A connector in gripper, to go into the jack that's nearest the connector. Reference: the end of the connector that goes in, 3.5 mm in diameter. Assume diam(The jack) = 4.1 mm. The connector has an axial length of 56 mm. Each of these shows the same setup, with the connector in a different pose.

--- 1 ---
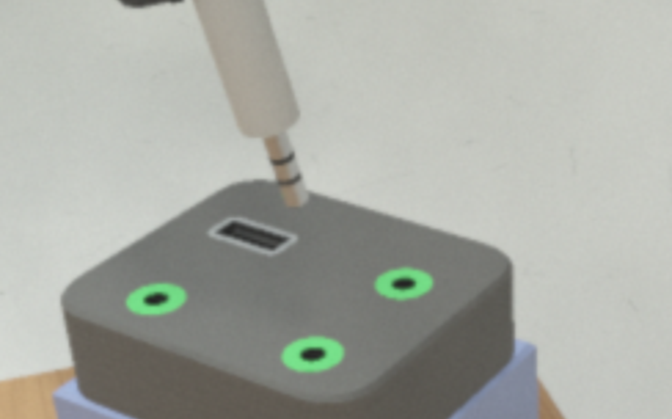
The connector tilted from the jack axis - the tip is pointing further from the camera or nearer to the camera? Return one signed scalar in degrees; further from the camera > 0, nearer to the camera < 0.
+6

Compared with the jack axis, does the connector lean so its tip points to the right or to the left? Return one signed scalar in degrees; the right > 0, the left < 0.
+11

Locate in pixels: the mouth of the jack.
(313,354)

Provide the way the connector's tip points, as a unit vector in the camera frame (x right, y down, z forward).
[0.16, 0.76, 0.63]

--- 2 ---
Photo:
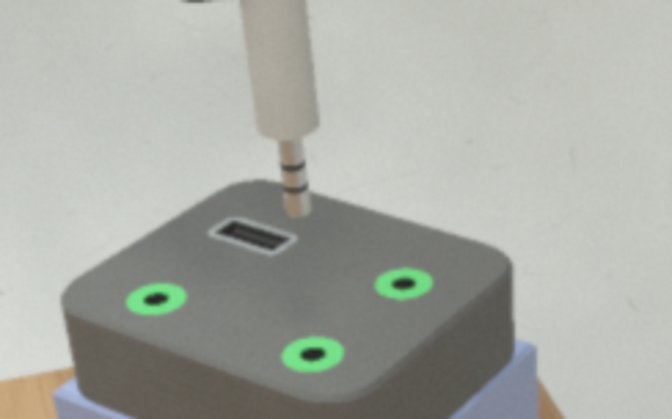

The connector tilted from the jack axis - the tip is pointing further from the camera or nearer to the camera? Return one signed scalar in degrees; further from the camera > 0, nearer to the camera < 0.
+2

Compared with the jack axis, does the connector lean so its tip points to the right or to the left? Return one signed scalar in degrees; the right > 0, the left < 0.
+1

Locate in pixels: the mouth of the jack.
(313,354)

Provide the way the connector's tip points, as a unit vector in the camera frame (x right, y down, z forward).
[0.01, 0.82, 0.57]

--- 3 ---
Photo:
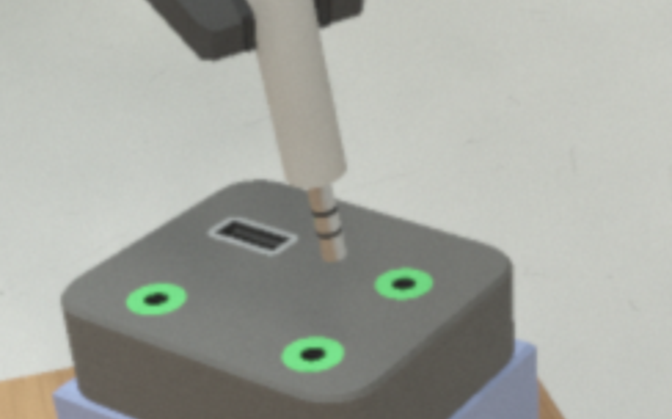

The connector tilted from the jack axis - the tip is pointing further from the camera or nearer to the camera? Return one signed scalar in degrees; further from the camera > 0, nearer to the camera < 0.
+2

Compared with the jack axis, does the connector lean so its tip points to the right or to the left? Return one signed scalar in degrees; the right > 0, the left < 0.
+6

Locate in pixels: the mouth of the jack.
(313,354)

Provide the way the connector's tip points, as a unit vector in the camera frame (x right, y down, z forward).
[0.10, 0.82, 0.57]

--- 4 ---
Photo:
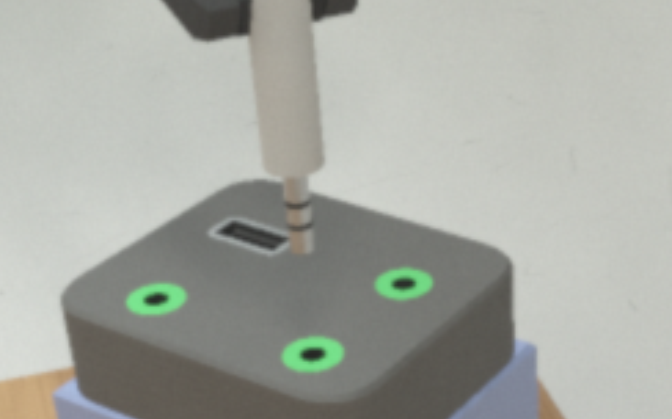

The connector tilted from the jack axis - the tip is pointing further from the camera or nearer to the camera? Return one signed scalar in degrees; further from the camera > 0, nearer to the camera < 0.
0

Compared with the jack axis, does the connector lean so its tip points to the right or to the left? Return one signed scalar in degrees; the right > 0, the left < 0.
0

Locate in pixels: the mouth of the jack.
(313,354)

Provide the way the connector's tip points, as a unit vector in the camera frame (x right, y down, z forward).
[0.00, 0.85, 0.53]

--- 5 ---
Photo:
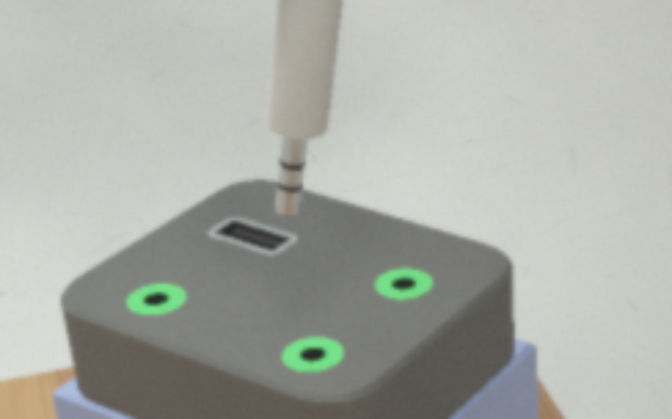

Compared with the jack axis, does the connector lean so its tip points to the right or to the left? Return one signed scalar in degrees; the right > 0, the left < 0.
-11

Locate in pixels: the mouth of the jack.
(313,354)

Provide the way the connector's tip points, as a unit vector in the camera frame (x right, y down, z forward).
[-0.19, 0.84, 0.51]

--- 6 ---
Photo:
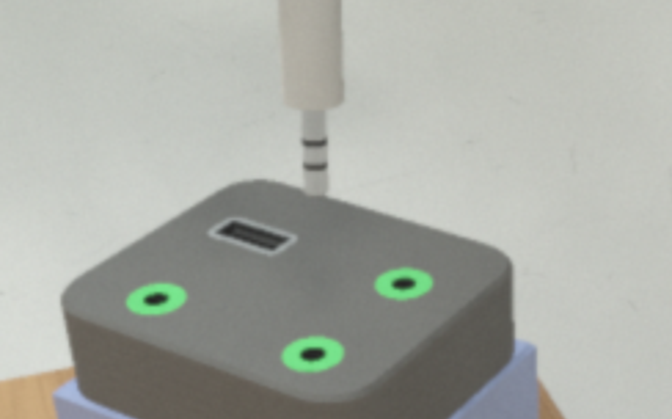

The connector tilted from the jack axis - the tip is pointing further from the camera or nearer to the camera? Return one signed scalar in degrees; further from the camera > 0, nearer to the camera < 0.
-6

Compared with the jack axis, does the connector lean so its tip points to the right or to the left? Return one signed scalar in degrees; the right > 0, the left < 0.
-3

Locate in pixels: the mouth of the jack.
(313,354)

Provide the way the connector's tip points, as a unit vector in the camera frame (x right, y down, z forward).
[-0.03, 0.90, 0.44]
